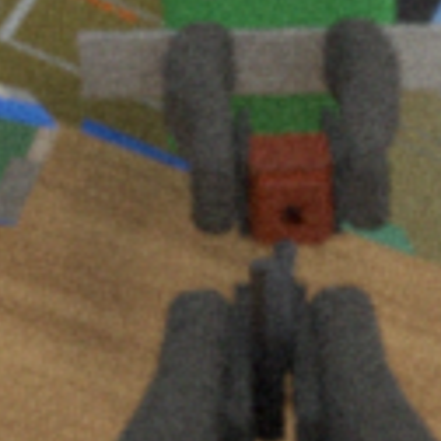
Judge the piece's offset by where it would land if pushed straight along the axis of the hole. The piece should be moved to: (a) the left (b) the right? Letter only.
b
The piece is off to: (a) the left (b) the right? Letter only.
a
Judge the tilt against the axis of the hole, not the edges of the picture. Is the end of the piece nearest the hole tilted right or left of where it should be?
right
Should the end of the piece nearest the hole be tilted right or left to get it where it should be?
left
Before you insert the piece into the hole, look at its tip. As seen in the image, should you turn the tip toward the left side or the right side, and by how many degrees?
The left side, 3.1 degrees
